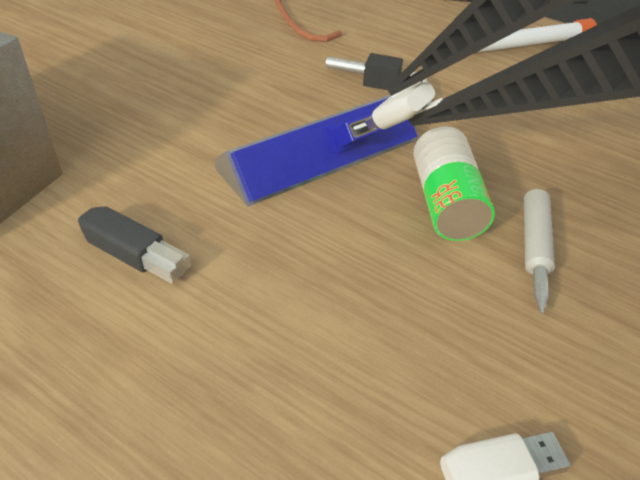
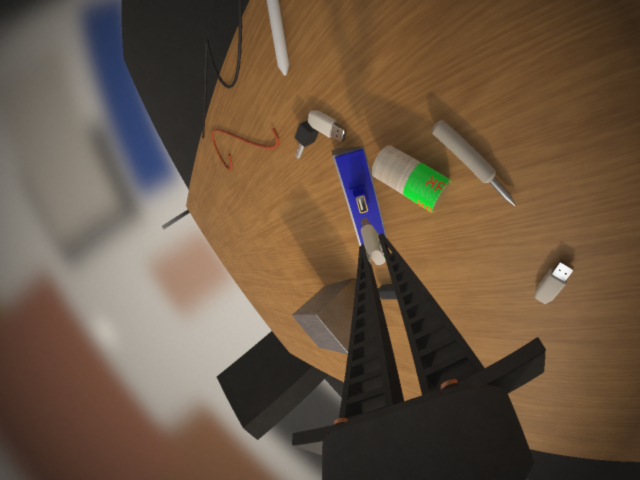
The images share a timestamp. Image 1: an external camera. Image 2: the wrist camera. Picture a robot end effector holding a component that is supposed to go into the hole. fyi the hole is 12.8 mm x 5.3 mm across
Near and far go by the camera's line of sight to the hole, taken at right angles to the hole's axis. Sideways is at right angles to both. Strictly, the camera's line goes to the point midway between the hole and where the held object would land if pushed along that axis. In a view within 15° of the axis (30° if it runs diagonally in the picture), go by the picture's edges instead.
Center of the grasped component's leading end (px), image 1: [376, 117]
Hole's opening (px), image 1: [363, 126]
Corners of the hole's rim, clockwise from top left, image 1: [350, 125], [372, 117], [376, 128], [354, 136]
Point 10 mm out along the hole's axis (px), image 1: [374, 121]
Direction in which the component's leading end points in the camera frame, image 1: [-0.34, 0.01, 0.94]
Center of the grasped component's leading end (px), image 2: [367, 224]
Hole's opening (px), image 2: [362, 204]
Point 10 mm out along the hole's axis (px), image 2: [363, 210]
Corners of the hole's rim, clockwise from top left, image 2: [356, 198], [363, 196], [367, 210], [360, 212]
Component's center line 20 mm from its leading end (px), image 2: [372, 240]
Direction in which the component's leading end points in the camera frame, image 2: [-0.04, -0.55, 0.83]
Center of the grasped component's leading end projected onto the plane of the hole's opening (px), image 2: [363, 211]
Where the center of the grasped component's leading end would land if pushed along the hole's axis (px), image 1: [352, 129]

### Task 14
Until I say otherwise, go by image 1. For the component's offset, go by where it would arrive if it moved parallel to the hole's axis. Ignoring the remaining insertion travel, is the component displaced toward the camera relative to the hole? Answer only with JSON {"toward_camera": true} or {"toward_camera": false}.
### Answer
{"toward_camera": true}

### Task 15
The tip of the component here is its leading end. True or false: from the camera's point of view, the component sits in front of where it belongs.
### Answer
True

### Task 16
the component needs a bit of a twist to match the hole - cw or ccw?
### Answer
cw

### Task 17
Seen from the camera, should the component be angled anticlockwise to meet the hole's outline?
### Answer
No

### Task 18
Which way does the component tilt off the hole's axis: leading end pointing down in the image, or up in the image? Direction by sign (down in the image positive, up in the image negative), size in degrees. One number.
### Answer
0

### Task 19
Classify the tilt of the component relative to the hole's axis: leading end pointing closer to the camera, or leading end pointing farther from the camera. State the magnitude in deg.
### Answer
6 deg farther

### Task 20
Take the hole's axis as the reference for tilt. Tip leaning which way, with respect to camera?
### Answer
Away from the camera.

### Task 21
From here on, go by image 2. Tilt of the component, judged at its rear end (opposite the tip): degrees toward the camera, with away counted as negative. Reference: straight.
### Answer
-6°

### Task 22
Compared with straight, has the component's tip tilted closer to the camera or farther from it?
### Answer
Closer to the camera.
